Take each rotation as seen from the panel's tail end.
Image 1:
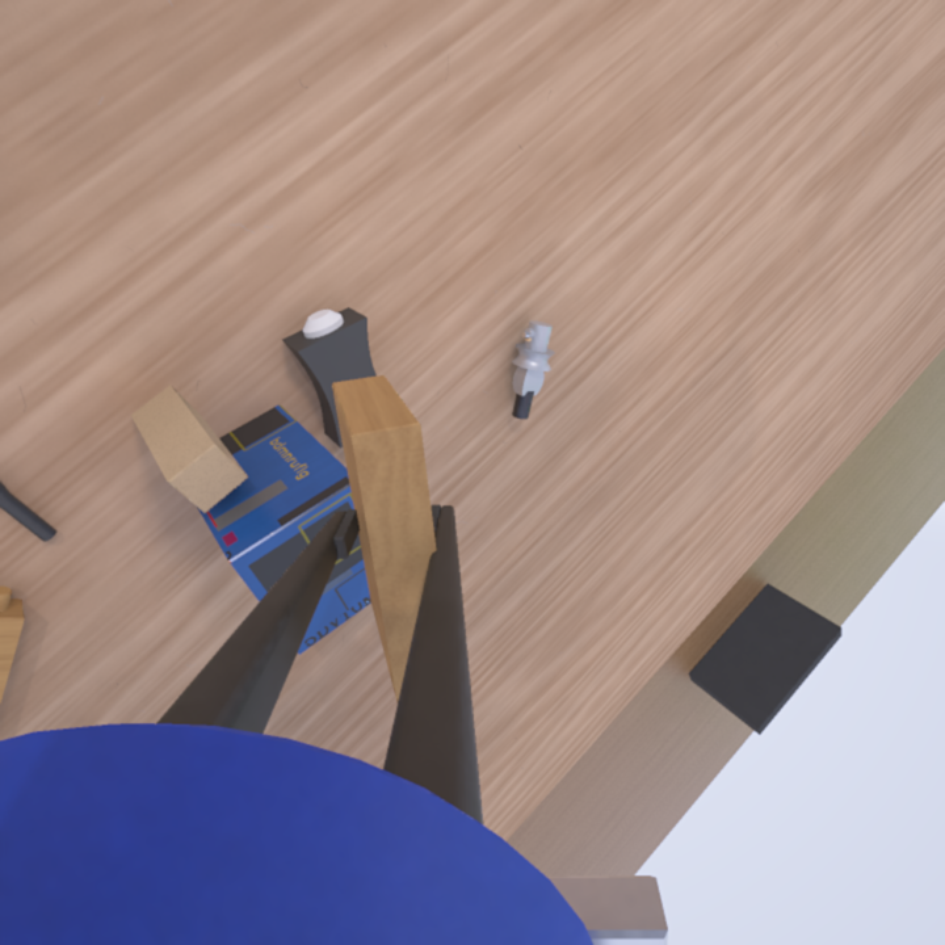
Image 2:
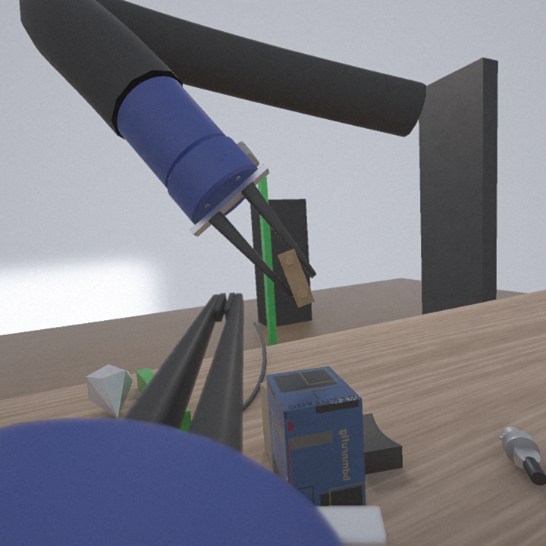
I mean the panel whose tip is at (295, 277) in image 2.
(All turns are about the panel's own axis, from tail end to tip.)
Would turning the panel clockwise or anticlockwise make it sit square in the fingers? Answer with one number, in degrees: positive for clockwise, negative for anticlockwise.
+19.4
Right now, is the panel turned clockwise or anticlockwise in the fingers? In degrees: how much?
19.4 degrees anticlockwise
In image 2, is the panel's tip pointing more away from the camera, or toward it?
toward
